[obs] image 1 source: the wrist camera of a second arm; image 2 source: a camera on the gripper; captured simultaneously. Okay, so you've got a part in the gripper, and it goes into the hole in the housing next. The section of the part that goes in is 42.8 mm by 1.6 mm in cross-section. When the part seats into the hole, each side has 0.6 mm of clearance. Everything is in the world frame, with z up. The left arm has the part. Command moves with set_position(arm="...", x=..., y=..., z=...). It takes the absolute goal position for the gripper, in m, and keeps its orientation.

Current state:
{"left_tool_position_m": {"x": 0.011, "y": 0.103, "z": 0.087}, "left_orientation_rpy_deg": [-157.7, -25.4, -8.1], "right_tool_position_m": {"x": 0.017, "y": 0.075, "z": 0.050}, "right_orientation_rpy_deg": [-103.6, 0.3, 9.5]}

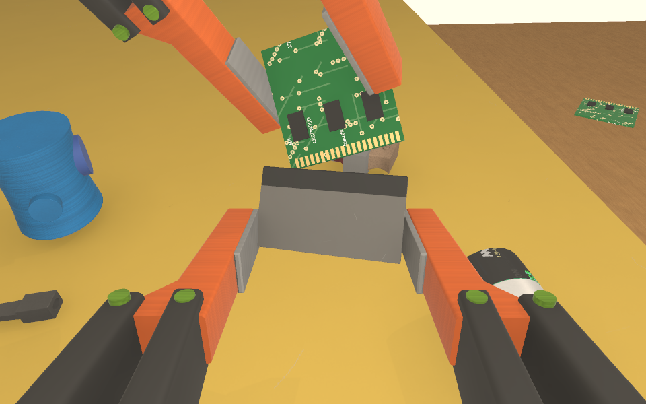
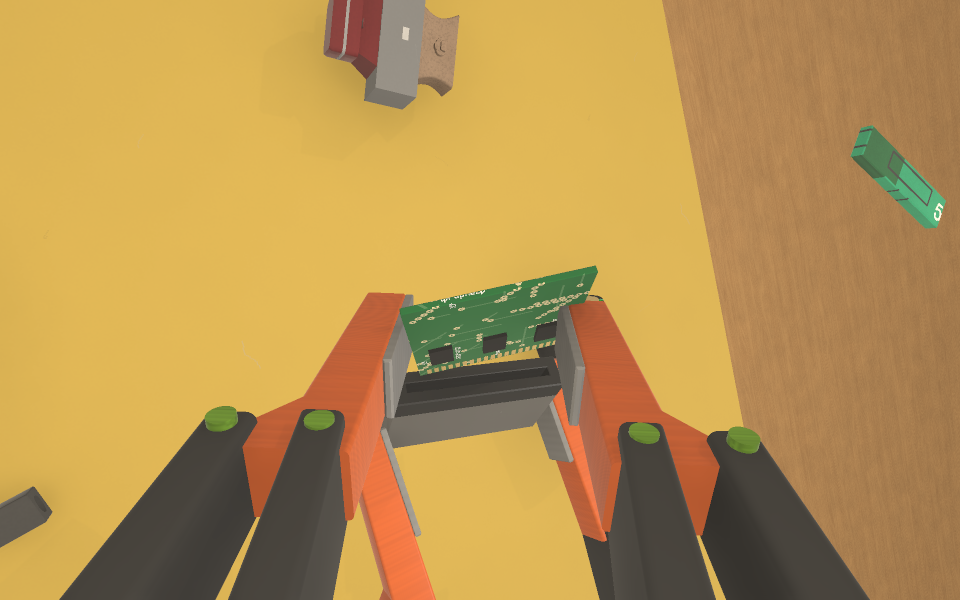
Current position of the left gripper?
{"x": 0.011, "y": 0.103, "z": 0.087}
